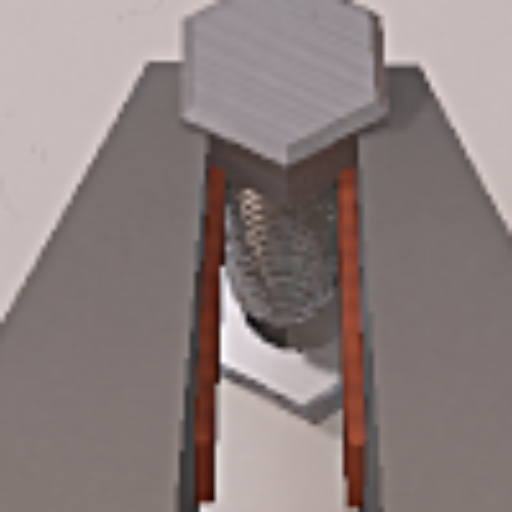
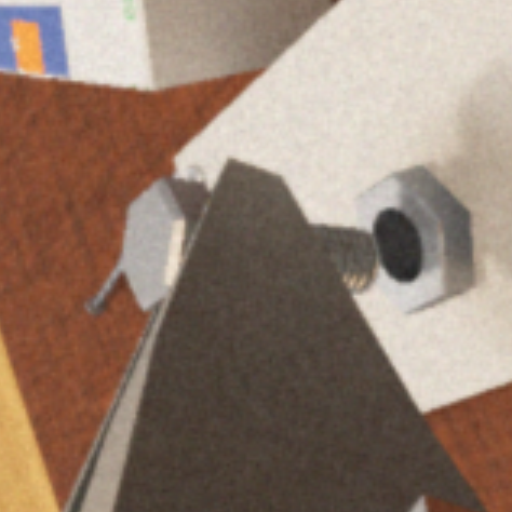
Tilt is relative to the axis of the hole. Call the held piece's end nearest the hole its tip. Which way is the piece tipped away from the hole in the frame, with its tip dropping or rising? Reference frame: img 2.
dropping
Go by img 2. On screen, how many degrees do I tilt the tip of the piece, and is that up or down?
17.5°, up
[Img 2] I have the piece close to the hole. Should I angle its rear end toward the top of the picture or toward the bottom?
Bottom
